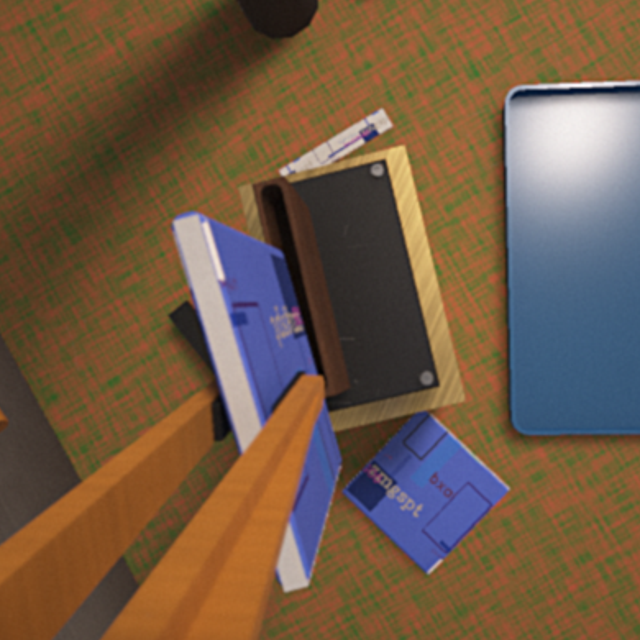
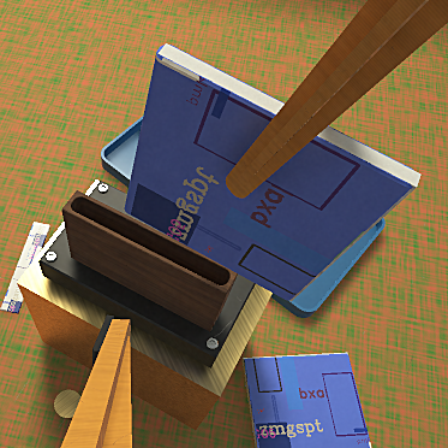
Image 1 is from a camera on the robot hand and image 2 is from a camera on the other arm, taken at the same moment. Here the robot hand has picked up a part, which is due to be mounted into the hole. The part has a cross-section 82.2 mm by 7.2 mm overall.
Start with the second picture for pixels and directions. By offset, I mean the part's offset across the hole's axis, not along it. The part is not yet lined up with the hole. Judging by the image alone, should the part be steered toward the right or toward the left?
Toward the left
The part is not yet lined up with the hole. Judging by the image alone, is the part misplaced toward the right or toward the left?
Toward the right
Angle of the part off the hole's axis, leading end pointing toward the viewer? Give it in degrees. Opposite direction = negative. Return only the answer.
-0.4
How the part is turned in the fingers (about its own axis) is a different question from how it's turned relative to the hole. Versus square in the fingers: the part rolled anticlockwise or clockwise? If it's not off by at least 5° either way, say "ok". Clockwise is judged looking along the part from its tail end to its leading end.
anticlockwise
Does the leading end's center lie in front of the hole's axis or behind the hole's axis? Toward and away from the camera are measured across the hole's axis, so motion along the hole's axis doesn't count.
in front
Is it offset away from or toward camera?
Toward
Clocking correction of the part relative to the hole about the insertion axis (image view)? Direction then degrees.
CW 1.7 deg
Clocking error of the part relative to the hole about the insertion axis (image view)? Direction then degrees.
CCW 1.7 deg
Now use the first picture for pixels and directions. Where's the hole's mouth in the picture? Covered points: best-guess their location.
(293, 288)
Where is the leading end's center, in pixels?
(303, 360)
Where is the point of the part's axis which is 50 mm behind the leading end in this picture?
(274, 382)
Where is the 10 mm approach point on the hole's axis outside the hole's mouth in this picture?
(286, 285)
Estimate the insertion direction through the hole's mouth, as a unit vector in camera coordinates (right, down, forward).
[0.04, 0.02, 1.00]
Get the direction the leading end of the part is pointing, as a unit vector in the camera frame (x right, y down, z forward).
[-0.01, -0.09, 1.00]
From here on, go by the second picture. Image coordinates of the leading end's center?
(208, 250)
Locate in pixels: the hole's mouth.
(148, 239)
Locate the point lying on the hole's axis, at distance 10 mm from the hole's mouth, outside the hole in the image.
(149, 227)
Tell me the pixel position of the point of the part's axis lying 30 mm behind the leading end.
(229, 212)
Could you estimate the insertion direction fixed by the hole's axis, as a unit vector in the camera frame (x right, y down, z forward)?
[-0.03, 0.43, 0.90]
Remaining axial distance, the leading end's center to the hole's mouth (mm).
14.4 mm
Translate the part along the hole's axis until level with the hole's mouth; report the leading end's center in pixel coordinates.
(203, 266)
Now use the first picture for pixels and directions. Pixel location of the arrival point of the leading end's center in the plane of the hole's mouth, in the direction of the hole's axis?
(311, 360)
